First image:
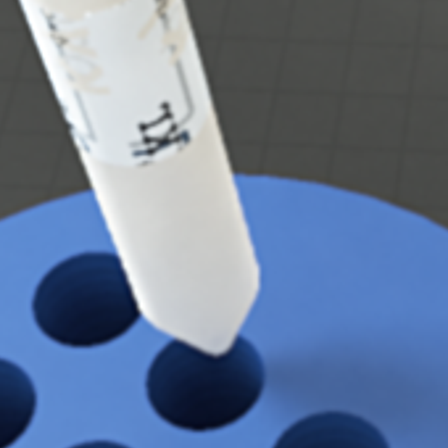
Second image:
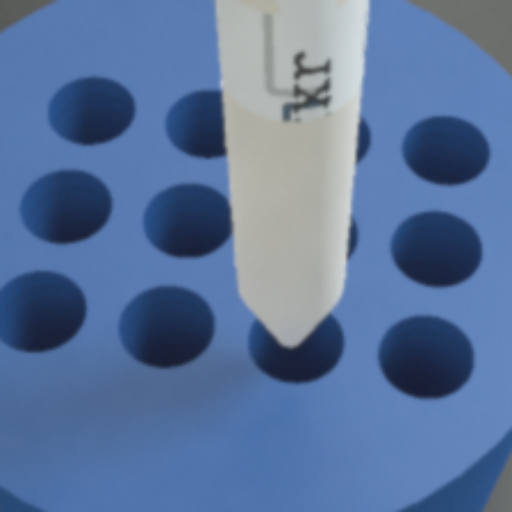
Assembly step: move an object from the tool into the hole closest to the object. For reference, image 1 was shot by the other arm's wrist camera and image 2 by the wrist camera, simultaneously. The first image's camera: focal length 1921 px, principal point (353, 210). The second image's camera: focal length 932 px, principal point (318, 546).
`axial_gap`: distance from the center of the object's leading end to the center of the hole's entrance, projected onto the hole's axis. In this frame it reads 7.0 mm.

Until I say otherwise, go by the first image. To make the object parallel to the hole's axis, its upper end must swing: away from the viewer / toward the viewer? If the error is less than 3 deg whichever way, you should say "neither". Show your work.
Tip at (217, 341)
50 mm back along its center line: (151, 143)
If it were straight, that would be at (164, 134)
The difference has a component of 5.9 px toward the viewer
At about 5.87 px/mm, that's 5.9 / 5.87 = 1.0 mm
Its upper end leans asin(1.0 / 50) = 1° that way, so its tip points away from the viewer
So: neither
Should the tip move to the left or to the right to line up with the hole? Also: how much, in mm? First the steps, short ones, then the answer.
Tip at (217, 341), hole at (205, 379)
Gap along the axis ≈ 7.0 mm
Pushed straight in, it lands at (223, 365)
Its miss has a component of 20.9 px to the right
Scale that way ≈ 6.52 px/mm
Offset = 20.9 / 6.52 = 3.2 mm
So: left, 3.2 mm
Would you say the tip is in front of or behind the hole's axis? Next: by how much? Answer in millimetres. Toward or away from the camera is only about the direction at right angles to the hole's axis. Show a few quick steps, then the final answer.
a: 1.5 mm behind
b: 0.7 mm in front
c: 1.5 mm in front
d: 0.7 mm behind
The first image: tip at (217, 341), hole at (205, 379)
The second image: tip at (290, 336), hole at (296, 341)
Let g be the gap along the axis, d the offset away from the first image's camera, and s the offset to the right in the first image
s ≈ 3.2 mm
In the first image it looks 5.0 mm out along the axis: 0.54 g + 0.84 d - 0.01 s = 5.0
In the second image it looks 0.9 mm out along the axis: 0.54 g - 0.58 d - 0.62 s = 0.9
Solving: g = 7.0 mm, d = 1.5 mm
So: a
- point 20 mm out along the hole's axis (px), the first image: (185, 306)
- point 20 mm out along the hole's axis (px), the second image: (296, 277)
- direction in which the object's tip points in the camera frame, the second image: [-0.03, 0.38, 0.92]
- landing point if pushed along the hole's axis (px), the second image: (290, 356)
